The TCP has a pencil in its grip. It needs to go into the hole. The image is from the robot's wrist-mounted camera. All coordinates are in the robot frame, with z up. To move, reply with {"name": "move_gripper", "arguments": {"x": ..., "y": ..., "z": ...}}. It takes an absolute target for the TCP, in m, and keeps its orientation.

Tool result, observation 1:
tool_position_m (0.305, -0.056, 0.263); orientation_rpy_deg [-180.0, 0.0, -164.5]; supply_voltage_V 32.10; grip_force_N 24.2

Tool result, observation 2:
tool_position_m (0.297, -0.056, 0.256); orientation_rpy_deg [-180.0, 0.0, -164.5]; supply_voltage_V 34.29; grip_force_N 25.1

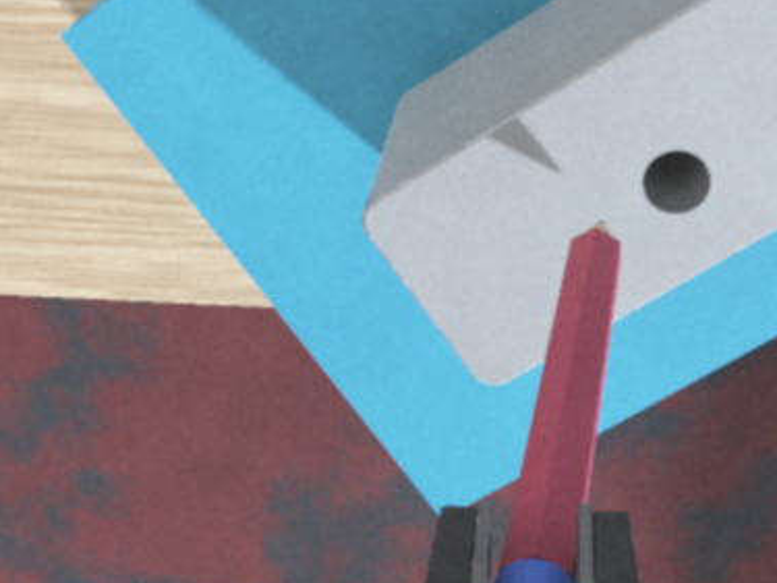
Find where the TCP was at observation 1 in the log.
(0.305, -0.056, 0.263)
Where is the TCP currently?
(0.297, -0.056, 0.256)
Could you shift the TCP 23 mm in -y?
{"name": "move_gripper", "arguments": {"x": 0.297, "y": -0.079, "z": 0.256}}
